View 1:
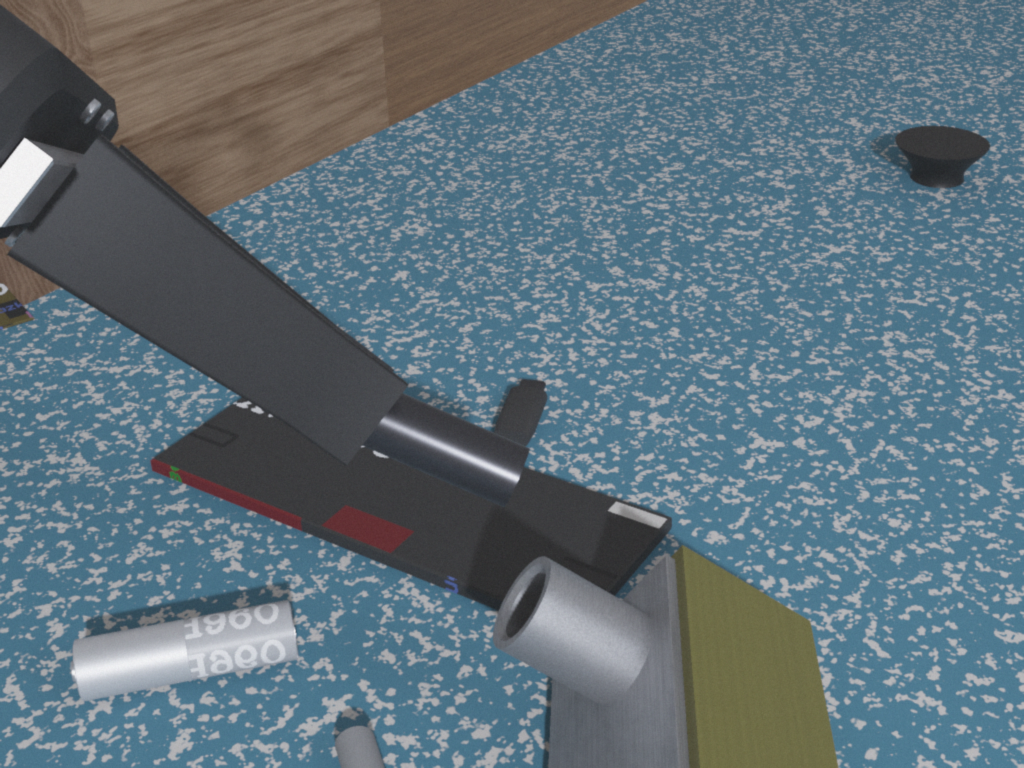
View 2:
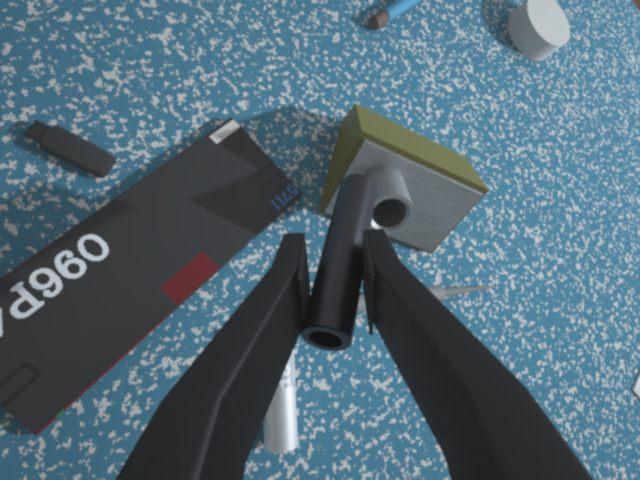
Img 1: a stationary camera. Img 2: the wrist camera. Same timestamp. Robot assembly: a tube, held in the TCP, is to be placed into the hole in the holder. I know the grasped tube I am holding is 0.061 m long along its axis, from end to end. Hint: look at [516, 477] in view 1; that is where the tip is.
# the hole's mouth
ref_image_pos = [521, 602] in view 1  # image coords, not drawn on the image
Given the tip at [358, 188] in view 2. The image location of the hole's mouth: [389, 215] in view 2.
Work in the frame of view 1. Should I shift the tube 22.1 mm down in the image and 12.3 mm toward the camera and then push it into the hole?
No. Swing the tube's tail end 6 degrees up in the image and 13 degrees toward the camera, pivoting on its tip. Then make that move, and guide it straight in.
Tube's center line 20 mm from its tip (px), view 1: [431, 440]
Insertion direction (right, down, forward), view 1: [0.83, 0.50, 0.25]
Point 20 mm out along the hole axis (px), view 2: [397, 245]
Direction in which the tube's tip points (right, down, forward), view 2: [0.20, -0.74, 0.64]
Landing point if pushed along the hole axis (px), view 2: [355, 174]
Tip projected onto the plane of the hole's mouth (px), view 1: [556, 501]
